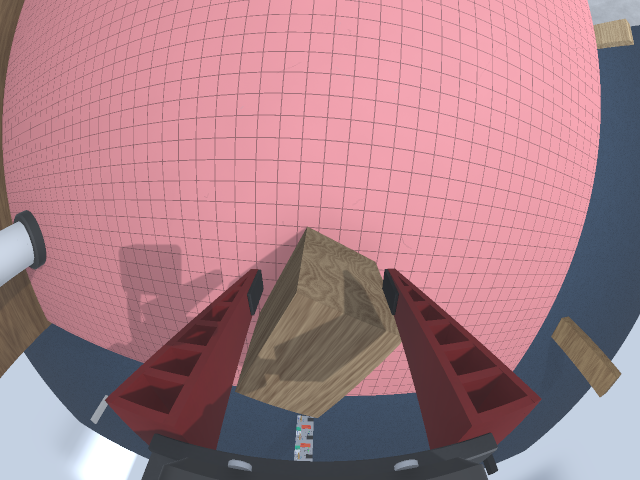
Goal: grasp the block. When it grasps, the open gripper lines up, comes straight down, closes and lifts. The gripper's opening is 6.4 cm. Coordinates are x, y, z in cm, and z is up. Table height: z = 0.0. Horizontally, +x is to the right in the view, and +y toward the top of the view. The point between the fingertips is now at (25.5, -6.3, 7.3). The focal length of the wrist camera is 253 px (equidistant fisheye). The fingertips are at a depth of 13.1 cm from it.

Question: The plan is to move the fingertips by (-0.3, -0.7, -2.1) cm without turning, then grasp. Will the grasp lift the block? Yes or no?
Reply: No

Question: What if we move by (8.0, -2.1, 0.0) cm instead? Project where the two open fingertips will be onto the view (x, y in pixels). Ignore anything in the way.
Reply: (404, 309) and (490, 300)

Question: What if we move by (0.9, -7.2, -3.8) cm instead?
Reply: (293, 331) and (373, 330)
